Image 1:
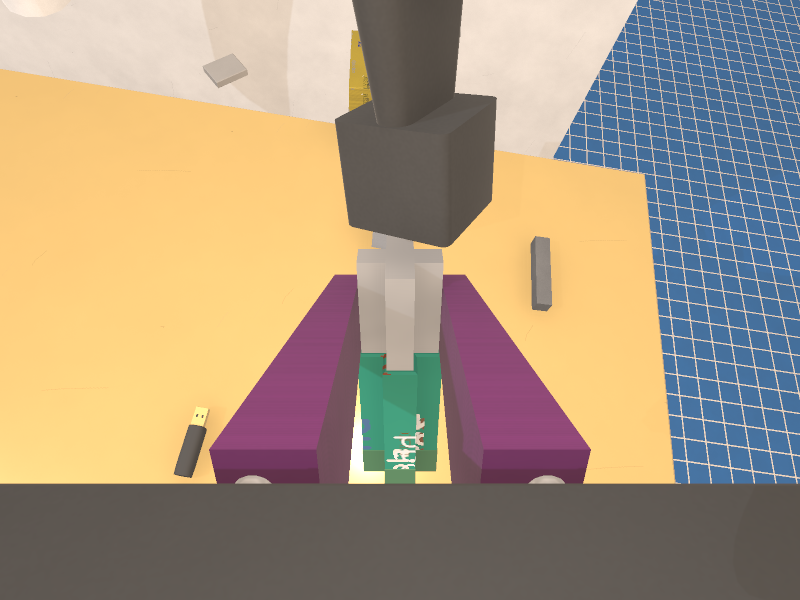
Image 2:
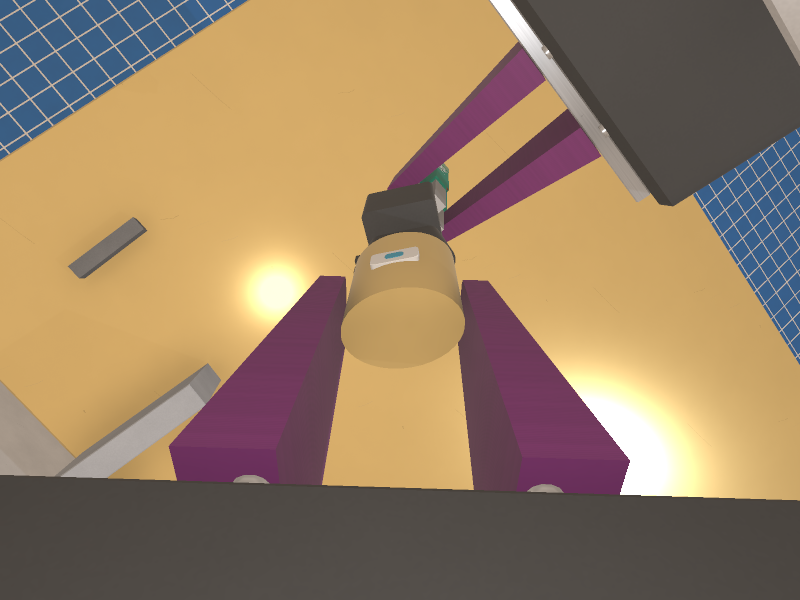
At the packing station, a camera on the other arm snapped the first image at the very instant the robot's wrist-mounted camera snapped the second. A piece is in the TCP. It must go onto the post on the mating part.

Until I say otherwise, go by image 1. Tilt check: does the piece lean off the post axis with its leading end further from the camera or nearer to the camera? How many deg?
Further, 1°
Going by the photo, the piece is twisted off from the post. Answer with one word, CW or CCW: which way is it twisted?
CW
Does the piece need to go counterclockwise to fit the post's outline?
Yes
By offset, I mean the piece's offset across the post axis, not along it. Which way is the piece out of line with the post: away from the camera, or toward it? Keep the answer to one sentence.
It is out of line away from the camera.
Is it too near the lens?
No
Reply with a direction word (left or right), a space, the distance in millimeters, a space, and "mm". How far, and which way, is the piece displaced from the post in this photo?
right 5.1 mm
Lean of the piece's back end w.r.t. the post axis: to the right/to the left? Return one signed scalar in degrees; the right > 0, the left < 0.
-4
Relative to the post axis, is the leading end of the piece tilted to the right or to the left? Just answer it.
Right
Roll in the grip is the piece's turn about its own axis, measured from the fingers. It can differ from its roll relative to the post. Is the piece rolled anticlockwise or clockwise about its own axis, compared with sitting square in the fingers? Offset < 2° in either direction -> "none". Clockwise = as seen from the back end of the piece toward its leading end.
Anticlockwise
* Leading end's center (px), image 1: (421, 212)
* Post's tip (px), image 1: (400, 255)
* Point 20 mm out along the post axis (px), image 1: (400, 176)
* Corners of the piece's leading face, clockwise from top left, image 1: (345, 226), (401, 182), (494, 199), (447, 249)
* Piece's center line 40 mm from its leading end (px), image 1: (414, 21)
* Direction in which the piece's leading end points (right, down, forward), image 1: [0.06, 0.80, 0.59]
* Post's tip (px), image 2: (421, 216)
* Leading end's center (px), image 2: (405, 219)
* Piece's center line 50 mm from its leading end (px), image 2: (404, 271)
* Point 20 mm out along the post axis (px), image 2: (419, 231)
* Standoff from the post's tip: 10.0 mm
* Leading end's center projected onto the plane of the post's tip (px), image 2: (407, 212)
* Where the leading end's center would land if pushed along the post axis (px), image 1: (420, 249)
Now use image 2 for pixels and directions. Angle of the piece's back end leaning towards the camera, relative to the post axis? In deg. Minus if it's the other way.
-1
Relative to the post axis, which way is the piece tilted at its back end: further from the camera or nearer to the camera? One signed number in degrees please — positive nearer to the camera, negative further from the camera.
-1
